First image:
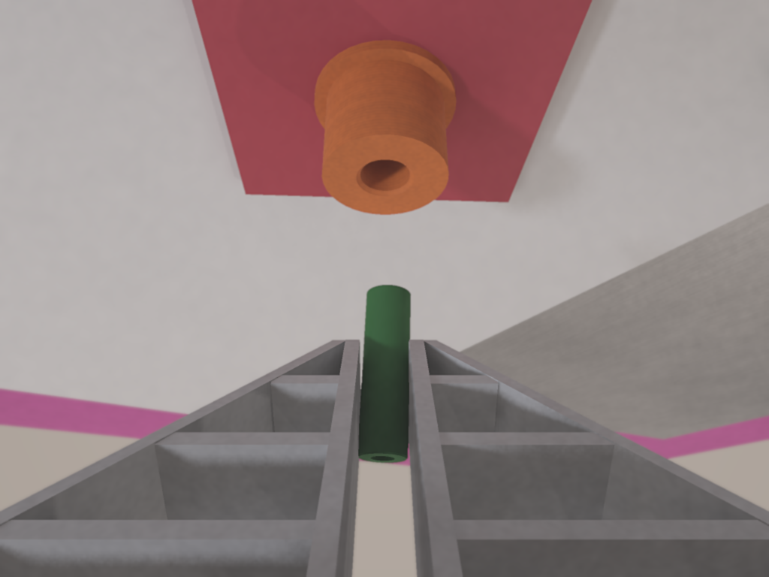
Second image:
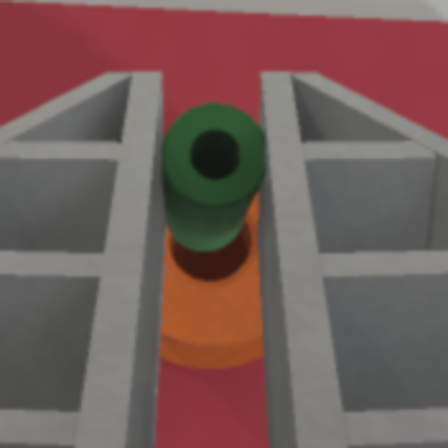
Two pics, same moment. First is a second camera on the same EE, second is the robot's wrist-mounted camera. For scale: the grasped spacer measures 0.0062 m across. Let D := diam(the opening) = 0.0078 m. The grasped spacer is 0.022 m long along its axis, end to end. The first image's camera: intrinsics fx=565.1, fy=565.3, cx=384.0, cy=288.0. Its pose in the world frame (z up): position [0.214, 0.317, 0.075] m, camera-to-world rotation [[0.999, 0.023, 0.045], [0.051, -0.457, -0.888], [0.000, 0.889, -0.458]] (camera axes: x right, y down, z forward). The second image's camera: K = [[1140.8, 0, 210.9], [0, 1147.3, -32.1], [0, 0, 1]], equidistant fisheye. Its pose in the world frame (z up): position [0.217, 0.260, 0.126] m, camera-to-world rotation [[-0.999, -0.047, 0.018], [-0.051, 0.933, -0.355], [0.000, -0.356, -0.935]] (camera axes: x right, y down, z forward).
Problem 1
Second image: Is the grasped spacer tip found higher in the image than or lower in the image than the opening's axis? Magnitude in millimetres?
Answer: lower, 0.4 mm

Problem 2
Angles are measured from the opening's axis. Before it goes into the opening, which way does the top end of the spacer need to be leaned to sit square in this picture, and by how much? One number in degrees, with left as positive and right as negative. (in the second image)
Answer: 2°

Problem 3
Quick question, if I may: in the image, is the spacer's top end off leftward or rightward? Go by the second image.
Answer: It is off 2° rightward.

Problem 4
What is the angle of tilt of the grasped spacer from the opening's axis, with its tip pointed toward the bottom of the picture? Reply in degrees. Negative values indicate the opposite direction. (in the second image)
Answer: 0
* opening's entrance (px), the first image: [385, 178]
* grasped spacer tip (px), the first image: [388, 295]
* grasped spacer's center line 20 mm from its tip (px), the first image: [383, 441]
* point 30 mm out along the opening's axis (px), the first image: [385, 361]
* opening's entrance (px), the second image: [210, 239]
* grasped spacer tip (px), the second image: [203, 210]
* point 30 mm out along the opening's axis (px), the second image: [209, 183]
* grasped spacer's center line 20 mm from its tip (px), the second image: [213, 161]
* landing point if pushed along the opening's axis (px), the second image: [204, 244]
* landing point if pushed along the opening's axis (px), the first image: [388, 176]
